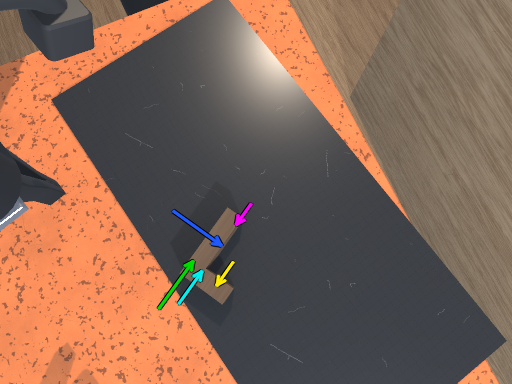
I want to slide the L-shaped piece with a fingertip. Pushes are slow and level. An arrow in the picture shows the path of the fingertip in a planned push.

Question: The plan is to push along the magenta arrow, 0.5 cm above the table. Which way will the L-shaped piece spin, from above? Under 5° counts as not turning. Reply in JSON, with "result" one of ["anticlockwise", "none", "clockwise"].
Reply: {"result": "none"}
